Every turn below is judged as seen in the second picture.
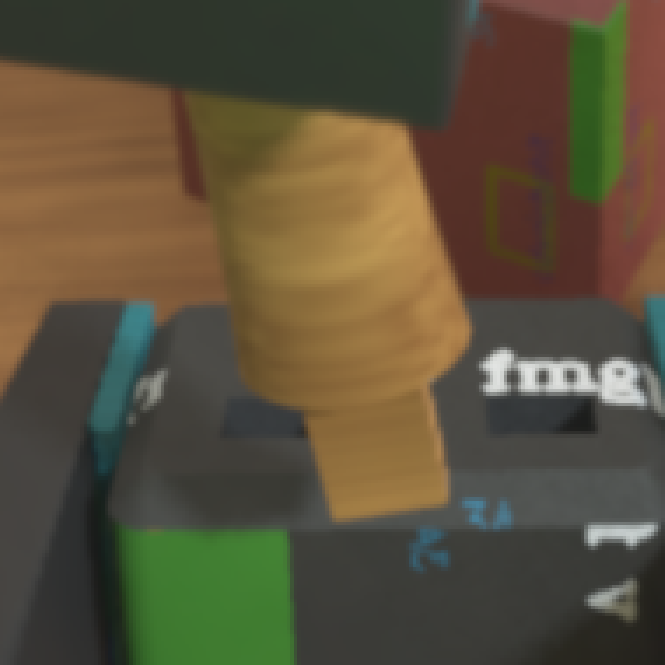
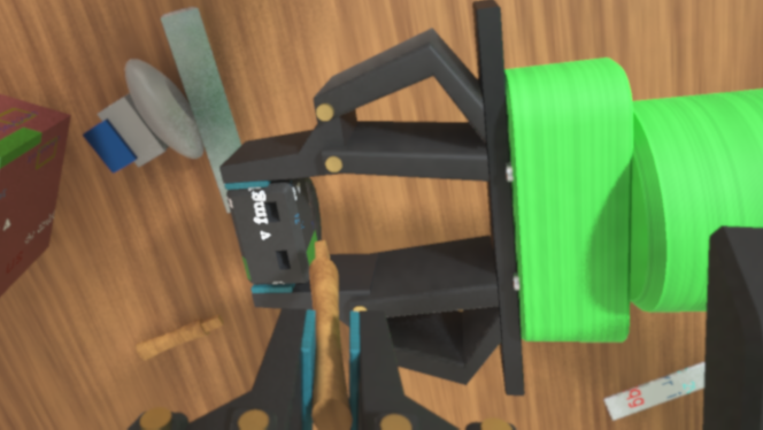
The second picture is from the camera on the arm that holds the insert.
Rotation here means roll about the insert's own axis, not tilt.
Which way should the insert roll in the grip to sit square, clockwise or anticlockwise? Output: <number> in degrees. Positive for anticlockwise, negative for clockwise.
-12
